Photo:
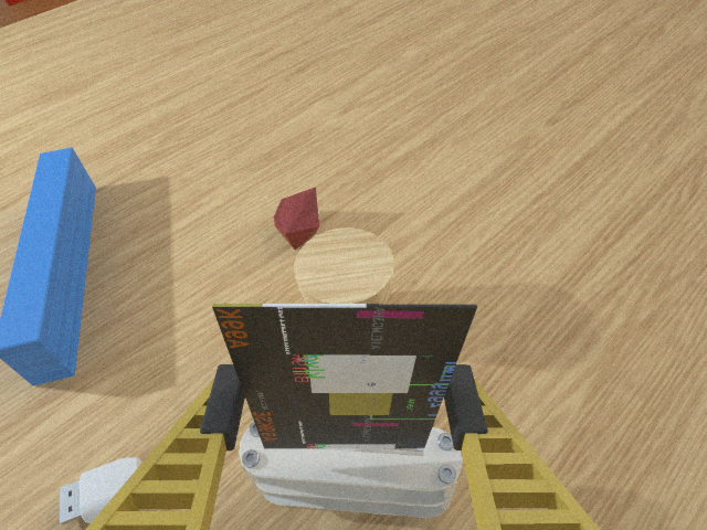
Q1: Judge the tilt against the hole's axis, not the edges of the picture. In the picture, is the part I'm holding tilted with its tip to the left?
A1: Yes
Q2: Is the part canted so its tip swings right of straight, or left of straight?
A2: Left
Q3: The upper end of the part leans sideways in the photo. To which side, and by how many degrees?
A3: Right, 4°
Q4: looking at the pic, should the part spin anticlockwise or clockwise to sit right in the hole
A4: clockwise
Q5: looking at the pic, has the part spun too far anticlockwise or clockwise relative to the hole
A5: anticlockwise
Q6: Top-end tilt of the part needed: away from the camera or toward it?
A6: The top end needs tilting 2° away from the camera.
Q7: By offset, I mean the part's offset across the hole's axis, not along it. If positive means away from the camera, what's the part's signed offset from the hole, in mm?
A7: -3 mm
